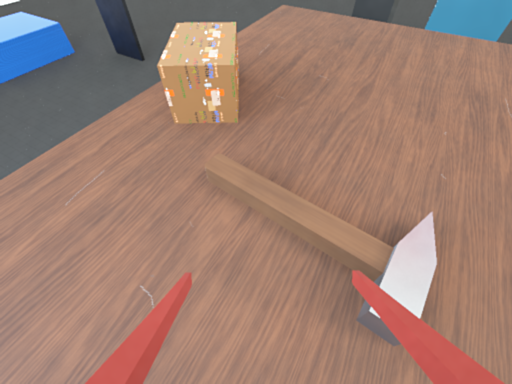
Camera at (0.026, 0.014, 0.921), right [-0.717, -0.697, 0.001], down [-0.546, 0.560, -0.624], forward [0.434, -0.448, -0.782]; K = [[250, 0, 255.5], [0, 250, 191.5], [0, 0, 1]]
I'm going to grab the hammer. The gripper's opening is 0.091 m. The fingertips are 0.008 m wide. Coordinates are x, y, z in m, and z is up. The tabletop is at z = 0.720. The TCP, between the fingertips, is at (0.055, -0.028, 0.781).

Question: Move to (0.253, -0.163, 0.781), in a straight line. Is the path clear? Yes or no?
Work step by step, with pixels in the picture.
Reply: Path of the gripper's tip: (272, 277) to (221, 74)
Height above the table: 0.061 m to 0.061 m
After 0.229 m, a finger hits the box at (180, 76).
Answer: No

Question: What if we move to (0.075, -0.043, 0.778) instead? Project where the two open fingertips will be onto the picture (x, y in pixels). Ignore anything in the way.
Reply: (190, 240) and (334, 238)

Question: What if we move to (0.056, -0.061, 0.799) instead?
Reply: (230, 223) and (389, 221)

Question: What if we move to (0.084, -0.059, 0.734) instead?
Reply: (211, 246) and (322, 245)

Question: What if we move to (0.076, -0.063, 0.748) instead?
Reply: (220, 241) and (338, 240)

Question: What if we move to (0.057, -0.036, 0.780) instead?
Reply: (199, 266) and (354, 264)

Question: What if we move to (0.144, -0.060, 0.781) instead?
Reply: (154, 169) and (272, 168)

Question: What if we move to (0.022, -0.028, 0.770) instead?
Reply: (231, 326) and (398, 324)

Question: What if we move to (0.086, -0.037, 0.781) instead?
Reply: (173, 234) and (316, 232)
